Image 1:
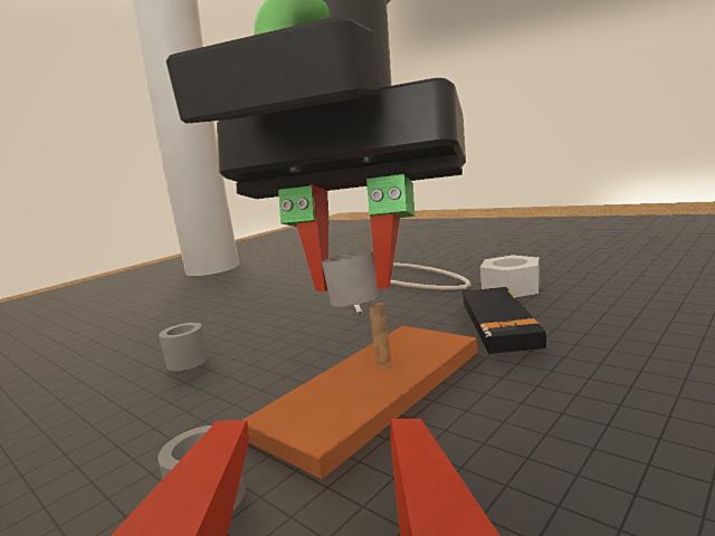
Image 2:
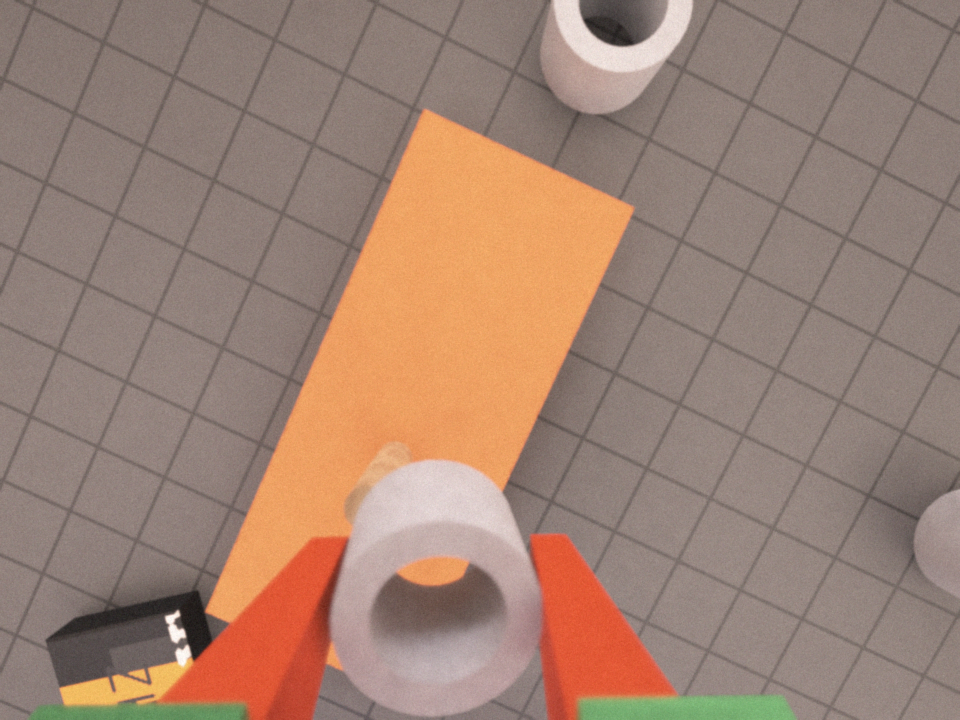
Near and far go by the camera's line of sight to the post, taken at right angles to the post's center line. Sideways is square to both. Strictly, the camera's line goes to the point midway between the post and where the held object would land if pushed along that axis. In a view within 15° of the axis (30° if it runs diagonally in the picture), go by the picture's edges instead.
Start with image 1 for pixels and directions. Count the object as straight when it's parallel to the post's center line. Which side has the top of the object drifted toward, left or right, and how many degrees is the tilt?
Left, 4°
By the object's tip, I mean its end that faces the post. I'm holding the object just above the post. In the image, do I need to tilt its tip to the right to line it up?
No
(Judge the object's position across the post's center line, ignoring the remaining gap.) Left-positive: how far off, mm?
9.1 mm
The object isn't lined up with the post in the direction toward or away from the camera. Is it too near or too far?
Too far
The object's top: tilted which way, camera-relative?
Away from the camera.
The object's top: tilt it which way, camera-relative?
Toward the camera.
